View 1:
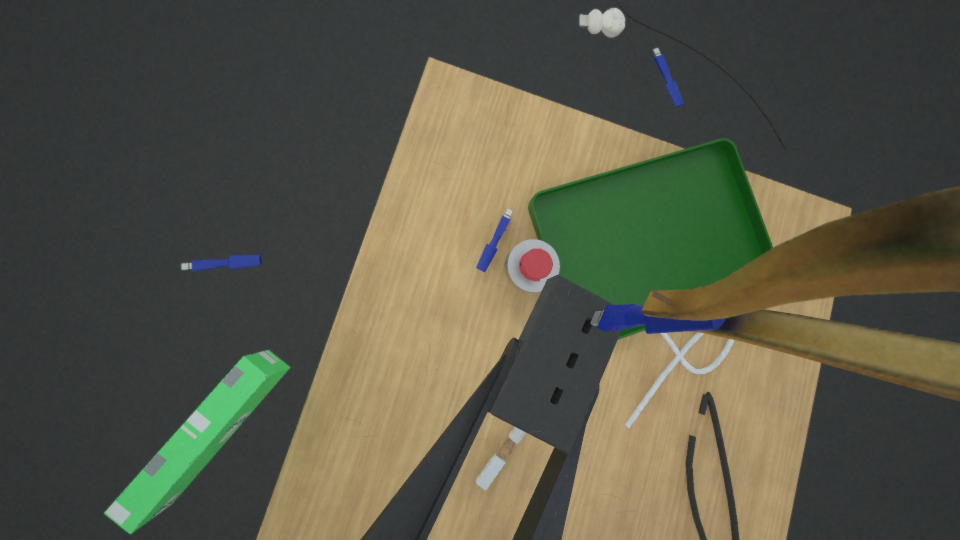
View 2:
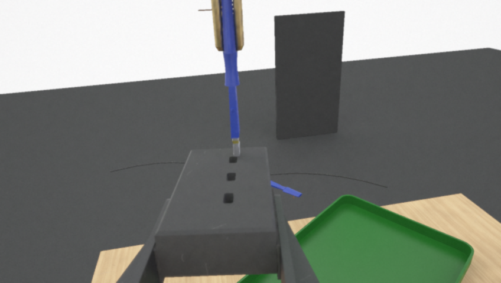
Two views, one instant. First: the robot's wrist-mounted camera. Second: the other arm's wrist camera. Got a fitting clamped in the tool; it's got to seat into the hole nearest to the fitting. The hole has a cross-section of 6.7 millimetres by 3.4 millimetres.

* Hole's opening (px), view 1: (587, 325)
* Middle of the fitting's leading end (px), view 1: (595, 318)
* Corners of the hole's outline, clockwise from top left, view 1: (587, 316), (594, 320), (587, 335), (580, 331)
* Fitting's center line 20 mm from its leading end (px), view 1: (618, 317)
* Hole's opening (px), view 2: (233, 159)
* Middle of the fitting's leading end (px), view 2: (236, 153)
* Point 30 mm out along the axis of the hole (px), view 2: (228, 88)
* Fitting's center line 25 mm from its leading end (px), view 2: (233, 96)
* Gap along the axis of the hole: 0.9 mm
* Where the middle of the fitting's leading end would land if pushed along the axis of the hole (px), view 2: (237, 155)
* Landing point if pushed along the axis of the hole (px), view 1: (594, 318)

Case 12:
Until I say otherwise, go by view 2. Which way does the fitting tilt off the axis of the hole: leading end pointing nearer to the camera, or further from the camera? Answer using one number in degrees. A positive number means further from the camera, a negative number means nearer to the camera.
0.3

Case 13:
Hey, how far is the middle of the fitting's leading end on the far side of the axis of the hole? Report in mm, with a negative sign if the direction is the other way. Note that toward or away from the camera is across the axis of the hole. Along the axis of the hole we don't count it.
3.8

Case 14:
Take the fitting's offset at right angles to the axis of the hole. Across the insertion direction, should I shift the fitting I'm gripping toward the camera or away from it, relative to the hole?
I should shift it toward the camera.

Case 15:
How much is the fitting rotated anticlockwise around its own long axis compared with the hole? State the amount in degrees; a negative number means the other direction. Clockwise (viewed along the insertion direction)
0.0

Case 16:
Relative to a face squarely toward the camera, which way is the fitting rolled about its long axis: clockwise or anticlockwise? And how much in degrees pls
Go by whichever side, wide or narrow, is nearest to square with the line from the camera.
Unclear from this view: somewhere between 9.0 degrees clockwise and 25.0 degrees anticlockwise. A closer look or another angle would help.

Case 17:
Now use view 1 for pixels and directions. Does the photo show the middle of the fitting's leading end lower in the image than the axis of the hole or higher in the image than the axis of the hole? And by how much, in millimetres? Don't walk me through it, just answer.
2.6 mm higher

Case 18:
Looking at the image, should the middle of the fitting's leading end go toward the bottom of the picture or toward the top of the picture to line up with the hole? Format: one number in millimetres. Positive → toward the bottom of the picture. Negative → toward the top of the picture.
2.6

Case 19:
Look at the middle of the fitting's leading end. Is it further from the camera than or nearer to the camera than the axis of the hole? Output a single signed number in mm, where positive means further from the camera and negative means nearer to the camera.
3.3

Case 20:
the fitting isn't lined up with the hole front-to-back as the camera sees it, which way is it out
back, away from the camera
